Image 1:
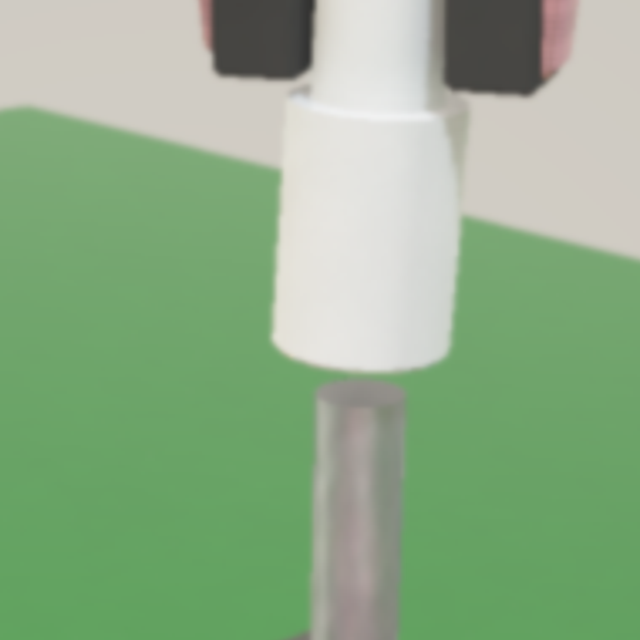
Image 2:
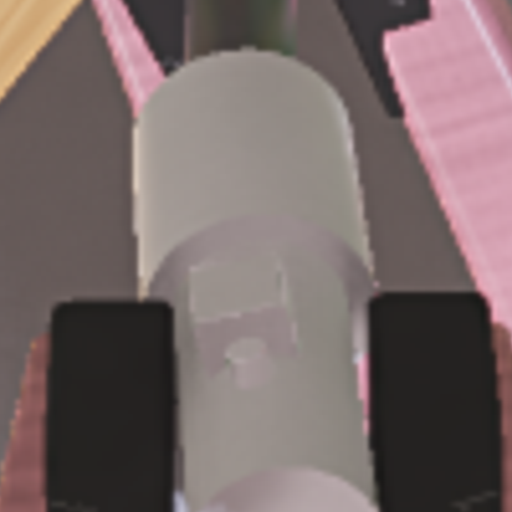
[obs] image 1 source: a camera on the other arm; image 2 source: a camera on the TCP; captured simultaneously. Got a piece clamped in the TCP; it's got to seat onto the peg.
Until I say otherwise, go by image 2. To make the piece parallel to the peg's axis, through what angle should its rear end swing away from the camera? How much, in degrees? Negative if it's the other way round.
0.1

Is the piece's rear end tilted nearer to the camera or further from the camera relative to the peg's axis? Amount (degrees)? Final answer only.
0.1° nearer

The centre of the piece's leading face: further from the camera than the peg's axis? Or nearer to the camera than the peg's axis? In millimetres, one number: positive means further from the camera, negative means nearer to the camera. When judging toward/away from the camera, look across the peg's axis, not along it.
0

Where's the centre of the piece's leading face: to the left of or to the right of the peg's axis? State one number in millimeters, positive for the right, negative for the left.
0

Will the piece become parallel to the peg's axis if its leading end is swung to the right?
yes
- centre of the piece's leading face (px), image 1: (360,345)
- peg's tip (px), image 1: (360,393)
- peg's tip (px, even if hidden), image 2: (240,106)
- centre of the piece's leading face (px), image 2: (241,142)
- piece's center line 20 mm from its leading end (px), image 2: (262,330)
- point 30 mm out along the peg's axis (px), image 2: (244,393)
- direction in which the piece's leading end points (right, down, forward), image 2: [-0.03, -0.56, 0.82]
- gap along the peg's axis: 4 mm
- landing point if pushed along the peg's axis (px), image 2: (240,110)
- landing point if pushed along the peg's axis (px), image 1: (359,394)
